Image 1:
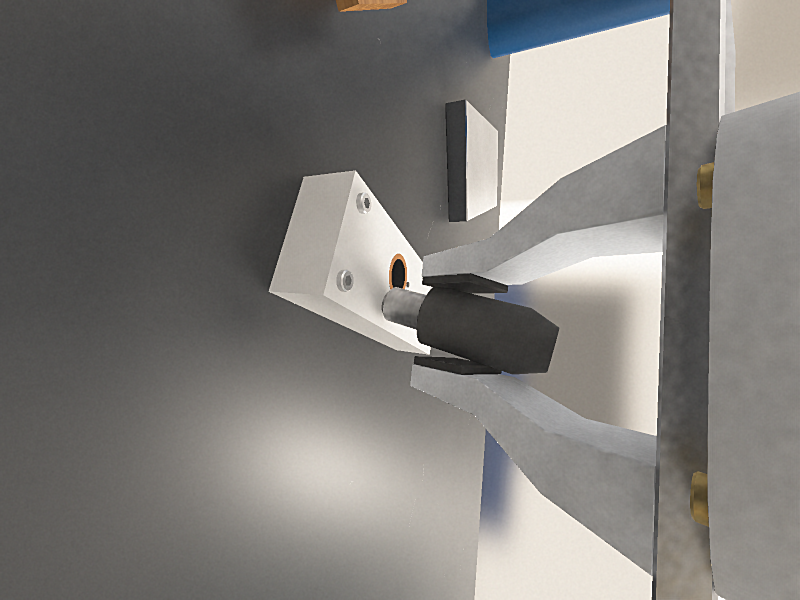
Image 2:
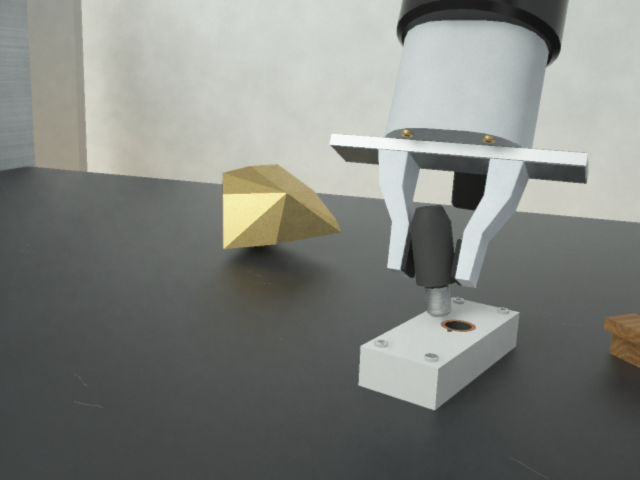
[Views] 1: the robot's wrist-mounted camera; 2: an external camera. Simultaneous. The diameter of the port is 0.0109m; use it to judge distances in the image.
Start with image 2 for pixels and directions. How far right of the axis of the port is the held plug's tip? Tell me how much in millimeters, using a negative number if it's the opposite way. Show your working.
Leading end at (439, 314), port at (458, 325)
Gap along the axis ≈ 0.8 mm
Pushed straight in, it lands at (439, 316)
Its miss has a component of 19.2 px left
Scale that way ≈ 2.45 px/mm
Offset = 19.2 / 2.45 = 7.8 mm
So: -7.8
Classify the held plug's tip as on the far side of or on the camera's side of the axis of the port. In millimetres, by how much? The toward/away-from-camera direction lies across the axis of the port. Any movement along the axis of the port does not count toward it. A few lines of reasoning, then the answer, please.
Image 2: leading end at (439, 314), port at (458, 325)
Image 1: leading end at (388, 302), port at (398, 275)
Let g be the gap along the axis, d the offset away from image 2's camera, and s the offset to the right in image 2
s ≈ -7.8 mm
In image 2 it looks 3.7 mm out along the axis: 0.94 g + 0.33 d = 3.7
In image 1 it looks -2.8 mm out along the axis: 0.91 g - 0.41 d - 0.02 s = -2.8
Solving: g = 0.8 mm, d = 9.0 mm
So: 9.0 mm to the far side
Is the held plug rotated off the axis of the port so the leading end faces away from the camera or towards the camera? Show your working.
If it were straight, the held plug would be seen about 71° from end-on
It's seen about 76° from end-on
Its rear end leans 76 - 71 = 5° away from the camera, so its leading end points towards the camera
So: Towards
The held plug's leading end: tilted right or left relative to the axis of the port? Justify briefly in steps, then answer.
Leading end at (439, 314)
30 mm back along its center line: (432, 244)
If it were straight, that would be at (445, 245)
The difference has a component of 12.7 px left
At about 2.44 px/mm, that's 12.7 / 2.44 = 5.2 mm
Its rear end leans asin(5.2 / 30) = 10° that way, so its leading end points right
So: Right
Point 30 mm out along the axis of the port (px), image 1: (494, 278)
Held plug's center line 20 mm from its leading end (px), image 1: (450, 320)
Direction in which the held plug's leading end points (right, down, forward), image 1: [-0.86, -0.24, 0.44]
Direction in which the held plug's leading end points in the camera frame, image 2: [0.12, 0.99, 0.12]
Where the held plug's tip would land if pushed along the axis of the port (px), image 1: (385, 302)
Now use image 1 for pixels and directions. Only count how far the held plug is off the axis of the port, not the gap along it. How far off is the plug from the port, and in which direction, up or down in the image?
8.6 mm down
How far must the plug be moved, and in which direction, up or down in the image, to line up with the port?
8.6 mm up
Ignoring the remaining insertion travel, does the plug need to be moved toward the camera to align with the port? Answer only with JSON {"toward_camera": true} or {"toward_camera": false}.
{"toward_camera": false}
